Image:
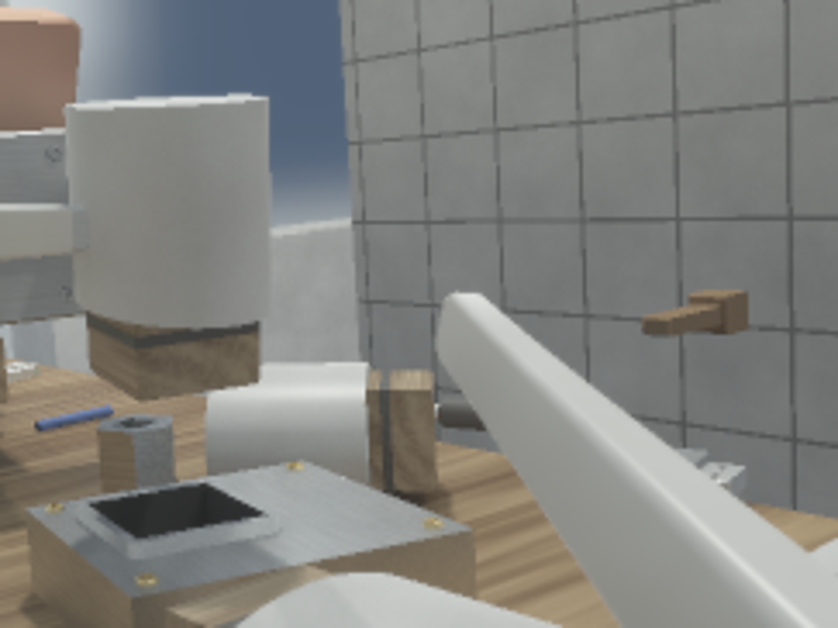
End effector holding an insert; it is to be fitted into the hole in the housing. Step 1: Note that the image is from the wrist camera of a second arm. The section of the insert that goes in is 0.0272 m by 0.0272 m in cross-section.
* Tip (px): [172, 378]
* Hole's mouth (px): [173, 509]
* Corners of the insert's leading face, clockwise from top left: [93, 372], [200, 357], [256, 384], [139, 402]
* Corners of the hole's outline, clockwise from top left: [85, 503], [205, 482], [268, 515], [136, 539]
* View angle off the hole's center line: 73°
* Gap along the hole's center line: 28 mm
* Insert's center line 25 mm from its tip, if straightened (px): [163, 261]
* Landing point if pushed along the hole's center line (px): [181, 506]

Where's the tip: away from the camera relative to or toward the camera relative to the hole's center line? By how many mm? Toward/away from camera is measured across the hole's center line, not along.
Can't tell exactly from this view: probably between 1 mm toward and 10 mm away. A closer look or another angle would help.

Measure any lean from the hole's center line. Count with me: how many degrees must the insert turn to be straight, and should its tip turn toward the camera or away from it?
5 degrees, toward the camera.

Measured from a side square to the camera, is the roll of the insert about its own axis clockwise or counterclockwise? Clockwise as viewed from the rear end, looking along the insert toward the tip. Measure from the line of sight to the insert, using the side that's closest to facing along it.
Counterclockwise
